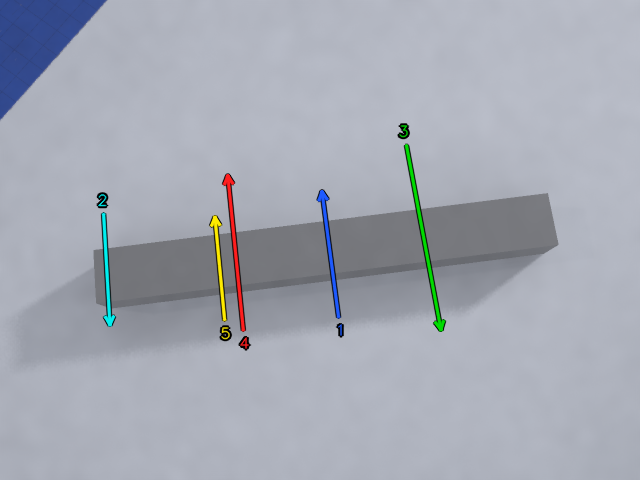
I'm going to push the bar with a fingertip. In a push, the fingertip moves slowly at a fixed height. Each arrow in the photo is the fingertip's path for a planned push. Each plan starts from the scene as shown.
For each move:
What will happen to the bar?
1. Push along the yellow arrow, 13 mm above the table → It slides, and turns clockwise by about 20° (seen from above).
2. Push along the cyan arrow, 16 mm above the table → It slides, and turns counterclockwise by about 15° (seen from above).
